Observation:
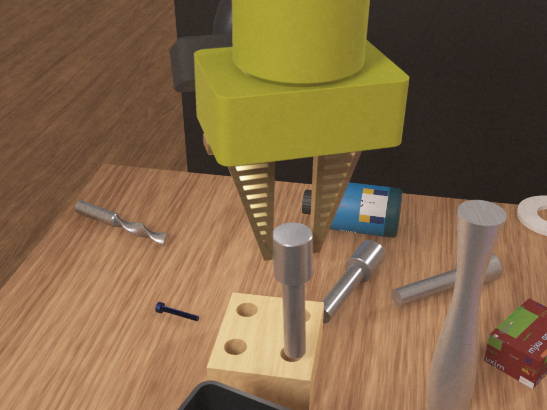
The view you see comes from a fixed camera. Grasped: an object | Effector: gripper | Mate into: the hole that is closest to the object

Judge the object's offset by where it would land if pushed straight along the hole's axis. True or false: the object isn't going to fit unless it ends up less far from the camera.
False
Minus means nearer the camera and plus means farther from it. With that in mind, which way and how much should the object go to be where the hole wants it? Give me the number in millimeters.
+7.6 mm
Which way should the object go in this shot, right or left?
It should go left.
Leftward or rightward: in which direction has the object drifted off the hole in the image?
Rightward
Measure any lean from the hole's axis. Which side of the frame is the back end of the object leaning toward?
Left
